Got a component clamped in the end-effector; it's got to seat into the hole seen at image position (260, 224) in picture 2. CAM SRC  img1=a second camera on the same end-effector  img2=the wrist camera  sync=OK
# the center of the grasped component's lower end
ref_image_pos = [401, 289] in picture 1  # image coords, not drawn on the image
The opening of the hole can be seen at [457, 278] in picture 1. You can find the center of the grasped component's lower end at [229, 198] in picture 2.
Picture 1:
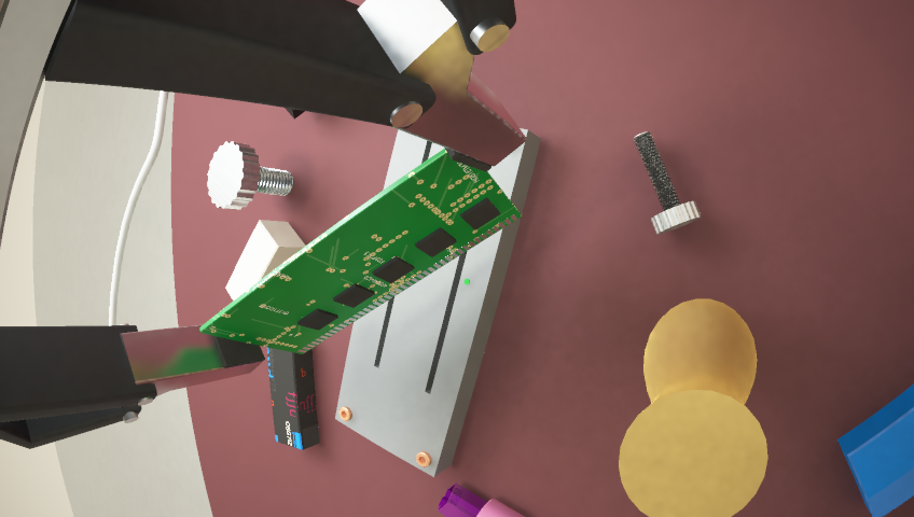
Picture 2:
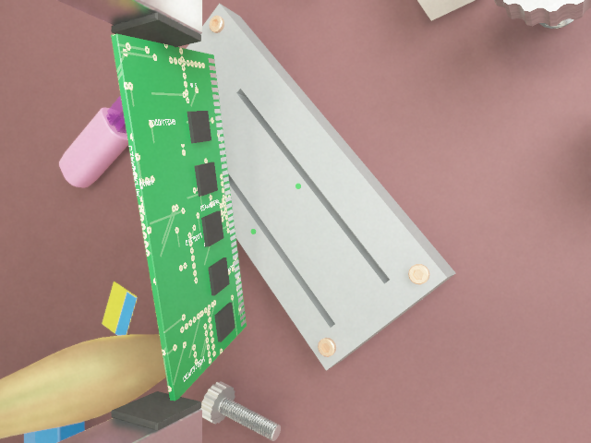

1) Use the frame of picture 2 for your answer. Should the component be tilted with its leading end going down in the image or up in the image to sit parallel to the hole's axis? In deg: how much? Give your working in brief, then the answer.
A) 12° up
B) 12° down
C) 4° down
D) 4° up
Leading end at [229, 198]
30 mm back along its center line: [177, 219]
If it were straight, that would be at [156, 193]
The difference has a component of 25.8 px down in the image
At about 4.0 px/mm, that's 25.8 / 4.0 = 6.4 mm
Its tail end leans asin(6.4 / 30) = 12° that way, so its leading end points up in the image
Final answer: B
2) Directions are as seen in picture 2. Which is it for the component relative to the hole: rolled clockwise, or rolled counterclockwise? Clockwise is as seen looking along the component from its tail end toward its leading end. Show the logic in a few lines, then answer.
Across its leading end, its midline runs from [212, 62] to [243, 319]
Matched to the hole, that would run from [142, 104] to [318, 294]
So it's rolled about 40° clockwise
Final answer: clockwise
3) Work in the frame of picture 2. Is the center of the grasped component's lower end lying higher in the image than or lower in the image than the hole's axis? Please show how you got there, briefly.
Leading end at [229, 198], hole at [260, 224]
Gap along the axis ≈ 20.4 mm
Pushed straight in, it lands at [265, 200]
Its miss has a component of 23.7 px up in the image
Scale that way ≈ 2.9 px/mm
Offset = 23.7 / 2.9 = 8.2 mm
Final answer: higher
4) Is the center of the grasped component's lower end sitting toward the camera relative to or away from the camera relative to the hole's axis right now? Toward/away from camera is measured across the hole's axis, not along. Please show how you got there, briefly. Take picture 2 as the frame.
Picture 2: leading end at [229, 198], hole at [260, 224]
Picture 1: leading end at [401, 289], hole at [457, 278]
Let g be the gap along the axis, d the offset away from picture 2's camera, and s the offset downward in picture 2
s ≈ -8.2 mm
In picture 2 it looks 9.6 mm out along the axis: 0.55 g + 0.83 d + 0.04 s = 9.6
In picture 1 it looks 16.9 mm out along the axis: 0.48 g - 0.4 d - 0.78 s = 16.9
Solving: g = 20.5 mm, d = -1.6 mm
Final answer: toward
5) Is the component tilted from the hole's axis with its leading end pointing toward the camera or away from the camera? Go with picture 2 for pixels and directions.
away
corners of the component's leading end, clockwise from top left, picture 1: [305, 347], [513, 216], [516, 220], [307, 351]
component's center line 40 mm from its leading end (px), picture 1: [317, 250]
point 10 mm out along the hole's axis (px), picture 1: [441, 279]
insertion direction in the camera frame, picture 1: [0.48, 0.00, 0.88]
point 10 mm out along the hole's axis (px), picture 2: [243, 224]
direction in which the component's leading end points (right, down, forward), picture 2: [0.30, -0.22, 0.93]
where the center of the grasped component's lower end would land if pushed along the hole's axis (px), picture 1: [436, 286]
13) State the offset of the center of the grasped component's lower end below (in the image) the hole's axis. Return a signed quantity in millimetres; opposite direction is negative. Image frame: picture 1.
2.1
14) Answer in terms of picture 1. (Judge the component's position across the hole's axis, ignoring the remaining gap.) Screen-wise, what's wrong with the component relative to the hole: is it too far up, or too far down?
It's too far down on the screen.
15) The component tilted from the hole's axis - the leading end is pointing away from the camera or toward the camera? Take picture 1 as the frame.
away
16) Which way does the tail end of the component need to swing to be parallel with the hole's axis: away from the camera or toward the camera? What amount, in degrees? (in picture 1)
away, 6°
